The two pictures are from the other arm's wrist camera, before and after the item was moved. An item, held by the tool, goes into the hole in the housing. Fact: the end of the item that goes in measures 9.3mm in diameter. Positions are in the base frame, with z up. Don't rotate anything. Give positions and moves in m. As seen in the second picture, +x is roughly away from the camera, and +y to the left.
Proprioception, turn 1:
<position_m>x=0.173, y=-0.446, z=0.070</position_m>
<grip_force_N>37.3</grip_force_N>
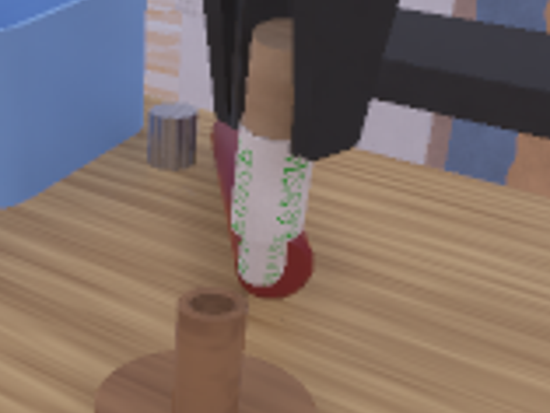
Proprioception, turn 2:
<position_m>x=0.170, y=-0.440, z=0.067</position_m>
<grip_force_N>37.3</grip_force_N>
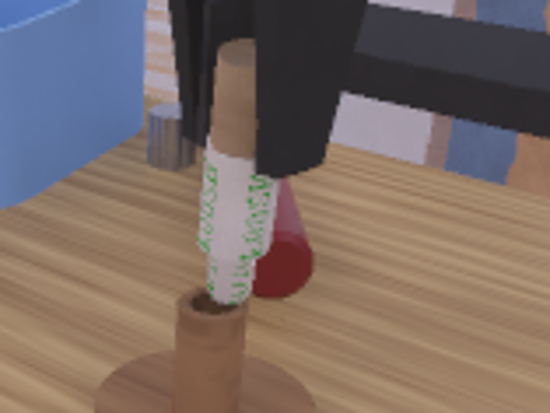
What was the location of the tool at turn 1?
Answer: x=0.173, y=-0.446, z=0.070
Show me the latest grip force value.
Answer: 37.3 N
